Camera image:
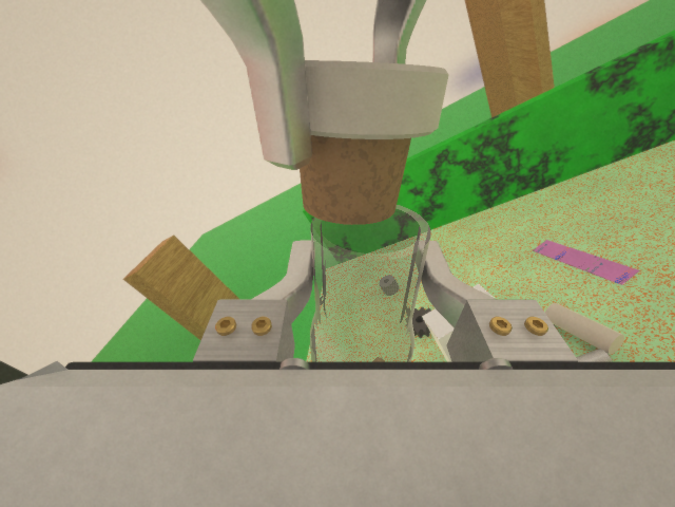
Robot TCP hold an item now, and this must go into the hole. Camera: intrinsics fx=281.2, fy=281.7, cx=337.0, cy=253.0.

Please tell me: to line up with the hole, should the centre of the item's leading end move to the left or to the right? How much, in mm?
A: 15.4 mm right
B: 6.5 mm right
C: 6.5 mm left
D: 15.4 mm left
B

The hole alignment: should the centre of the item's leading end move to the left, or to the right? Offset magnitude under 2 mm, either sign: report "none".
right

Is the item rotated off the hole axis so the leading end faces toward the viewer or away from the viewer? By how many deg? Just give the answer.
toward, 4 degrees

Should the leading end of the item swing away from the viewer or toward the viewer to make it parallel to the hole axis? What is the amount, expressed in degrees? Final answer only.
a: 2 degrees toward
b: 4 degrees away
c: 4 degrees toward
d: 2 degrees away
b

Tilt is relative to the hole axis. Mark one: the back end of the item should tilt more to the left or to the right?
left

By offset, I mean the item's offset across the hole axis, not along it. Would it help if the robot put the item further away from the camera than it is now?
No

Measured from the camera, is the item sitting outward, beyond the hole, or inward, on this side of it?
Outward

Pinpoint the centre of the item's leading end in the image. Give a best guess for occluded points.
(349, 204)

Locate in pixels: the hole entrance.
(369, 225)

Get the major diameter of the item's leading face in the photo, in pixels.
92 px

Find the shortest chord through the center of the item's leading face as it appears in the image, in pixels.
35 px

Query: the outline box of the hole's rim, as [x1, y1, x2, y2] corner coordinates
[320, 203, 420, 253]

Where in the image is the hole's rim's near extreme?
(370, 253)

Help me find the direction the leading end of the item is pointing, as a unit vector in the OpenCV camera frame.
[-0.04, 0.85, 0.52]

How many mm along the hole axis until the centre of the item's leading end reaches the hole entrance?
5.3 mm

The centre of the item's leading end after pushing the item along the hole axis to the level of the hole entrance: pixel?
(348, 220)
